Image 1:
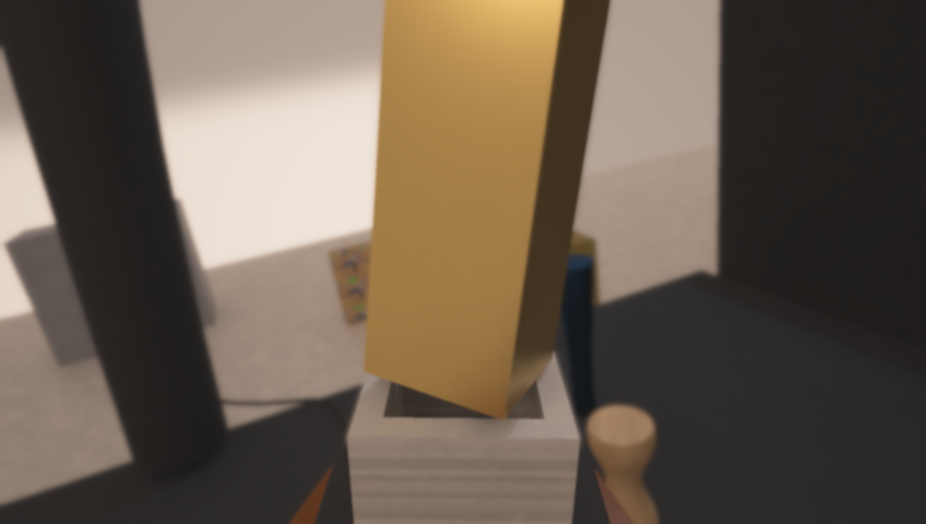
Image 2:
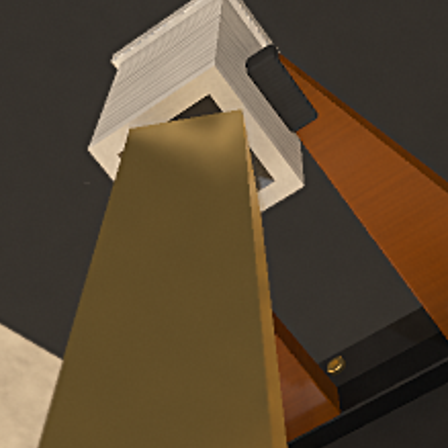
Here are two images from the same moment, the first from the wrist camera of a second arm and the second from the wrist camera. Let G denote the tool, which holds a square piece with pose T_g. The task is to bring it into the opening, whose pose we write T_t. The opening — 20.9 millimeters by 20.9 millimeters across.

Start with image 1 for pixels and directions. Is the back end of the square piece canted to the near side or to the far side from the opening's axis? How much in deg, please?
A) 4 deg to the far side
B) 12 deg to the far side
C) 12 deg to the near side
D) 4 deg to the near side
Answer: A

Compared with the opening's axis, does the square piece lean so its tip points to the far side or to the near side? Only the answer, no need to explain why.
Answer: Near side

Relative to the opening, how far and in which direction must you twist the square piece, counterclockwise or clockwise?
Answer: Twist it 25° counterclockwise.

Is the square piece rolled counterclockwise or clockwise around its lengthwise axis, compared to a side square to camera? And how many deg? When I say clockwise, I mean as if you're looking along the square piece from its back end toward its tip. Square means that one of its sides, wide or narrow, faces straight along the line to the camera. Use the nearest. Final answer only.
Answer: Clockwise, 22 deg

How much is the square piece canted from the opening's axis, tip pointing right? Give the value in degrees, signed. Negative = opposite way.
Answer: -5
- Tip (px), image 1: [464, 364]
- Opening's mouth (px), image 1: [463, 374]
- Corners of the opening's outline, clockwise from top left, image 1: [400, 339], [527, 340], [544, 419], [382, 417]
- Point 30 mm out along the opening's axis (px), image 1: [465, 171]
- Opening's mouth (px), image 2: [196, 167]
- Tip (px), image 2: [196, 172]
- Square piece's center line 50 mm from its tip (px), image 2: [189, 290]
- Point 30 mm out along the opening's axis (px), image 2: [185, 248]
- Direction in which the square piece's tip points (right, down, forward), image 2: [0.02, -0.31, 0.95]
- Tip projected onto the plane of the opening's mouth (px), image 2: [196, 168]
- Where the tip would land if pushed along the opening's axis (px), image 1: [463, 374]
